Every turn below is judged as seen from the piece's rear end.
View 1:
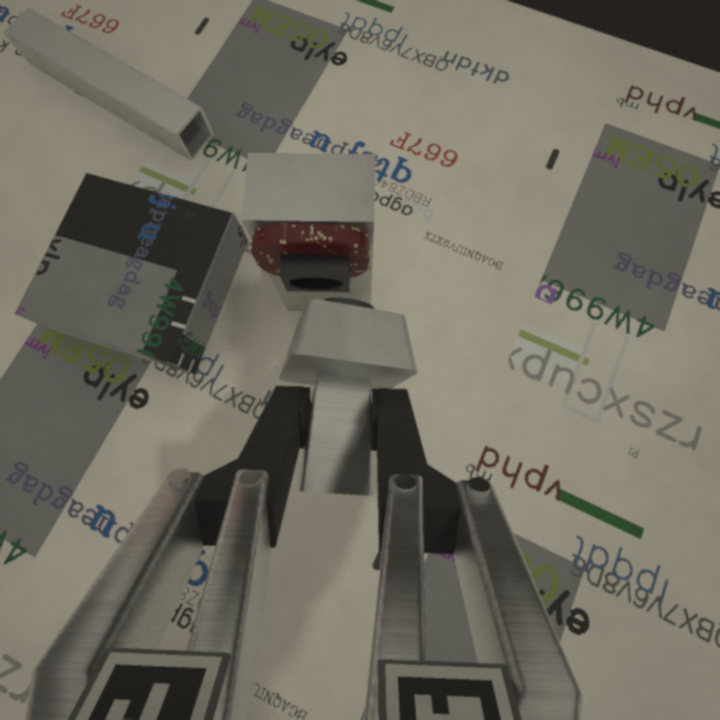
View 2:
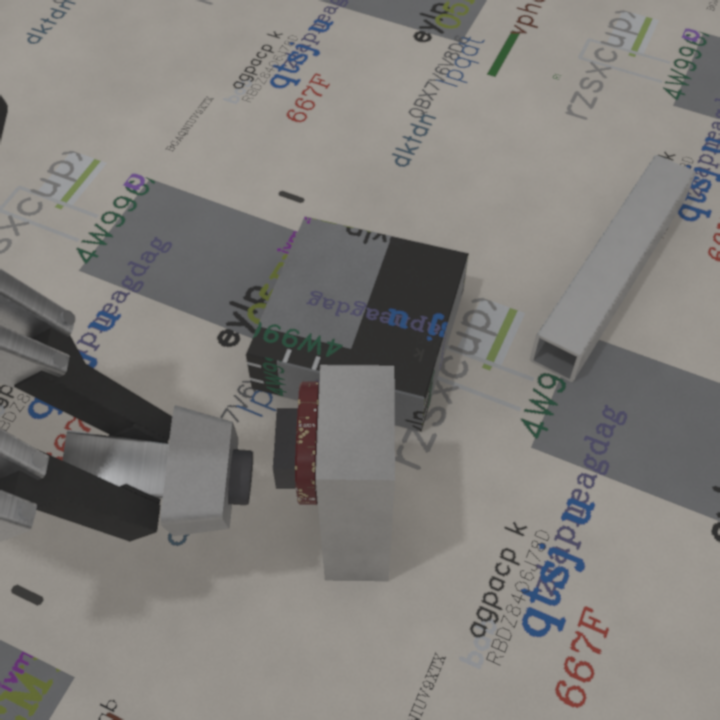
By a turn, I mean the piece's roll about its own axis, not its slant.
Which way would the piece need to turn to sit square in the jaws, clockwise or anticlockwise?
Anticlockwise
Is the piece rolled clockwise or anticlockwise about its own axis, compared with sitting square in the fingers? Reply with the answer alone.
Clockwise
